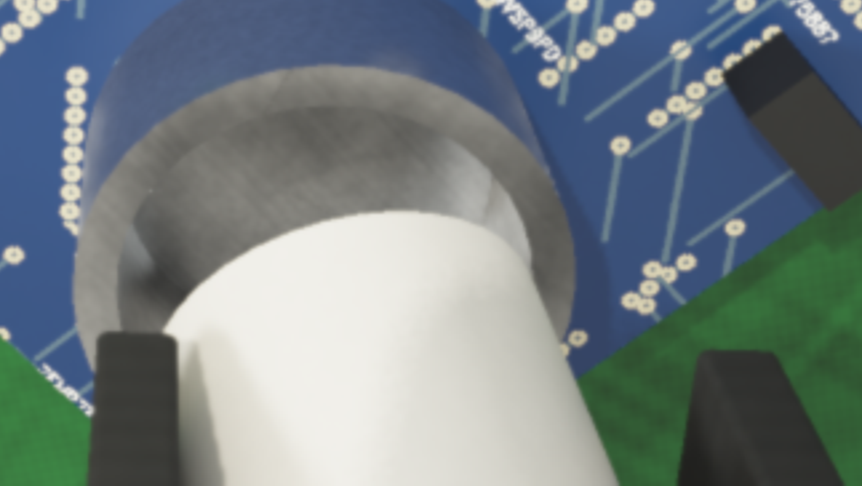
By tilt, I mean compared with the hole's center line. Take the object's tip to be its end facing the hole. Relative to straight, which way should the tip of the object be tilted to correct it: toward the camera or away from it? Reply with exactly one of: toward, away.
away
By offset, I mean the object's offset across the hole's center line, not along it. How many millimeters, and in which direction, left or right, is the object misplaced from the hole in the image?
1 mm, right
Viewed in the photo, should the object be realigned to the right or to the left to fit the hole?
Left
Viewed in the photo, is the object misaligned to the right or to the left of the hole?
Right
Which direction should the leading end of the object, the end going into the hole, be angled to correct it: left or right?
right
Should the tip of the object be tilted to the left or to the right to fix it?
The tip should be tilted to the right.
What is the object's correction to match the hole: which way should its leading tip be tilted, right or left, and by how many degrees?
Right, 7 degrees
